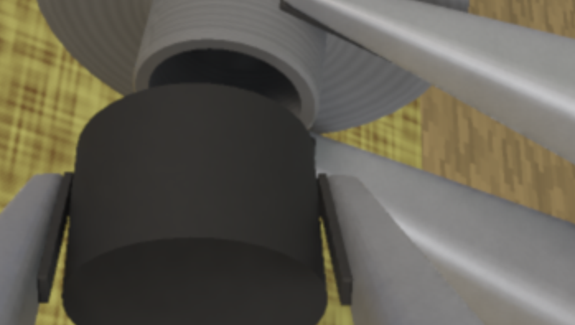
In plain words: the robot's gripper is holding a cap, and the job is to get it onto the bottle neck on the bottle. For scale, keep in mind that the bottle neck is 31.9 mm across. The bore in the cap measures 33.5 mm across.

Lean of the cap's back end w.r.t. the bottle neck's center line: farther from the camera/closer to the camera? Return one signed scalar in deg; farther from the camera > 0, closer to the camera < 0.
-1
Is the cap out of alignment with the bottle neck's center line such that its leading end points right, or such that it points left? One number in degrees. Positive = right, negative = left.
-9
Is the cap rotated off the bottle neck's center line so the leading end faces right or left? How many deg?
Left, 9 degrees
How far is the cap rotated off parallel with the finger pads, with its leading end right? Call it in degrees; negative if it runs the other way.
0
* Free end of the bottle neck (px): (223, 99)
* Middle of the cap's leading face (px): (194, 155)
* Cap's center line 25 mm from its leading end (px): (194, 301)
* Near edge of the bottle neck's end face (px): (235, 41)
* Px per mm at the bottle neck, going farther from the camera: 3.6
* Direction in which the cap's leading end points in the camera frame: [0.01, -0.73, 0.68]
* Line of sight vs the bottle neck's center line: 53 degrees
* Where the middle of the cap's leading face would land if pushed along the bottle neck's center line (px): (206, 97)
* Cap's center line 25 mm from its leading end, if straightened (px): (165, 298)
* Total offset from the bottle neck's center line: 2.9 mm
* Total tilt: 10 degrees
